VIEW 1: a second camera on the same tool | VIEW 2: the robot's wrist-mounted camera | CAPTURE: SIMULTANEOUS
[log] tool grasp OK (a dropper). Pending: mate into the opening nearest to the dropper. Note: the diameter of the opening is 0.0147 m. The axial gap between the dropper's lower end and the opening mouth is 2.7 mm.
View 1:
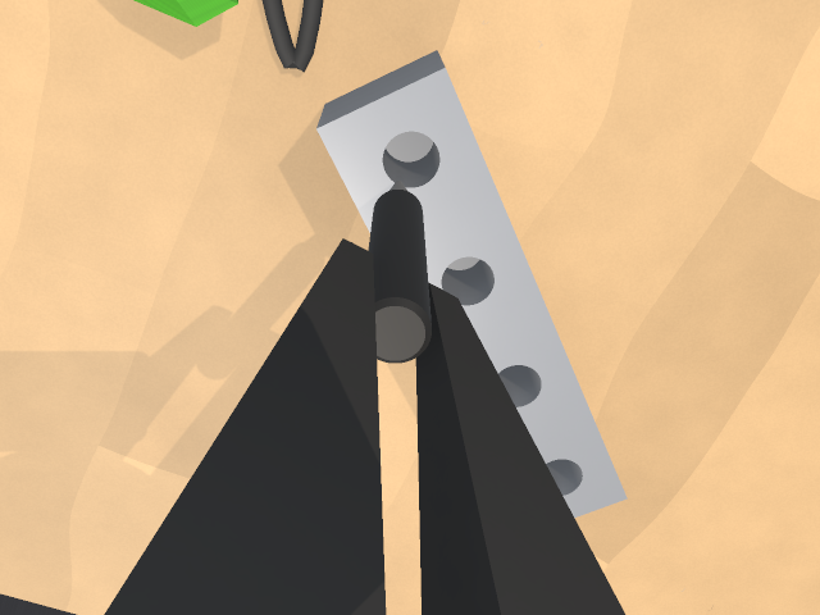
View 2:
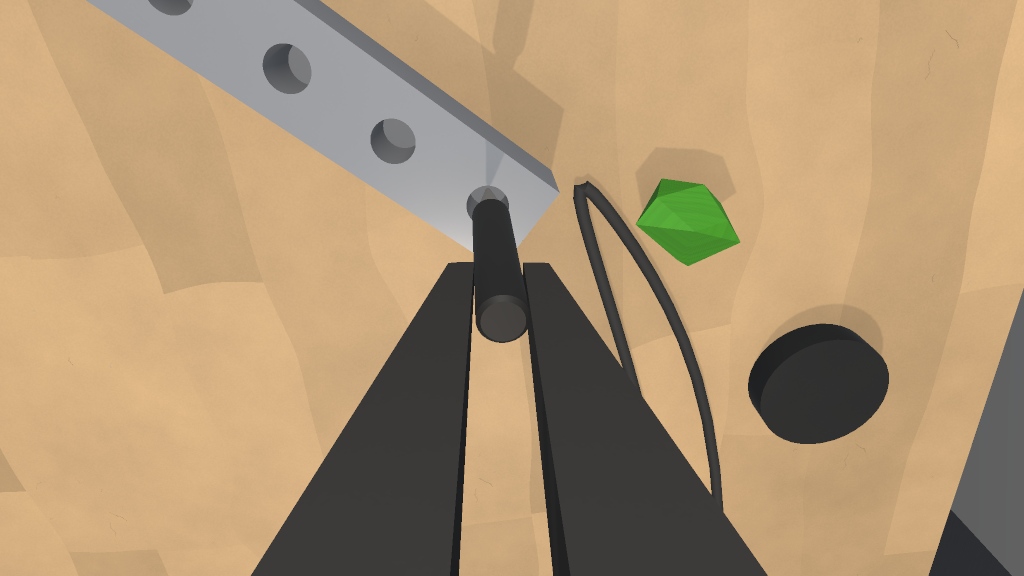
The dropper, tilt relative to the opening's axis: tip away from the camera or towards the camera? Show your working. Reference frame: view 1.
If it were straight, the dropper would be seen about 17° from end-on
It's seen about 15° from end-on
Its rear end leans 17 - 15 = 2° towards the camera, so its tip points away from the camera
Answer: away
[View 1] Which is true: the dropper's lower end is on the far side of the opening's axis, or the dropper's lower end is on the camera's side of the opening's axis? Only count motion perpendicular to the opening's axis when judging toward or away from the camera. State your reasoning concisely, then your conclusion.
View 1: tip at (398, 183), opening at (411, 160)
View 2: tip at (488, 190), opening at (487, 206)
Let g be the gap along the axis, d the offset away from view 1's camera, and s the offset to the right in view 1
s ≈ -3.8 mm
In view 1 it looks 5.5 mm out along the axis: 0.26 g + 0.96 d + 0.03 s = 5.5
In view 2 it looks -5.3 mm out along the axis: 0.3 g - 0.77 d + 0.56 s = -5.3
Solving: g = 2.6 mm, d = 5.1 mm
Answer: far side
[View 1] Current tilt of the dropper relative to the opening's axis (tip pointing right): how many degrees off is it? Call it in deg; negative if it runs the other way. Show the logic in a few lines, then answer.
Tip at (398, 183)
50 mm back along its center line: (397, 249)
If it were straight, that would be at (403, 257)
The difference has a component of 5.2 px left
At about 5.06 px/mm, that's 5.2 / 5.06 = 1.0 mm
Its rear end leans asin(1.0 / 50) = 1° that way, so its tip points right
Answer: 1
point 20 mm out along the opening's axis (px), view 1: (414, 182)
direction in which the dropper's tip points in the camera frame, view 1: [-0.01, -0.41, 0.91]
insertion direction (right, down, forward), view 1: [-0.03, -0.44, 0.90]
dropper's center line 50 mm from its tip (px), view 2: (494, 248)
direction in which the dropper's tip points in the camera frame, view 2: [-0.07, -0.46, 0.89]
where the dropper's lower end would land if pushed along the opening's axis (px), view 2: (488, 188)
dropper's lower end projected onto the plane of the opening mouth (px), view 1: (398, 180)
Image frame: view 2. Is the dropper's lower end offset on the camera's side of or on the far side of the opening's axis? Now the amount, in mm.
camera's side, 6.4 mm
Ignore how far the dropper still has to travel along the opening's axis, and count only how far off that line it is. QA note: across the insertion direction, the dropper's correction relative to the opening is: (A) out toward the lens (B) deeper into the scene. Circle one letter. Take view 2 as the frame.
B
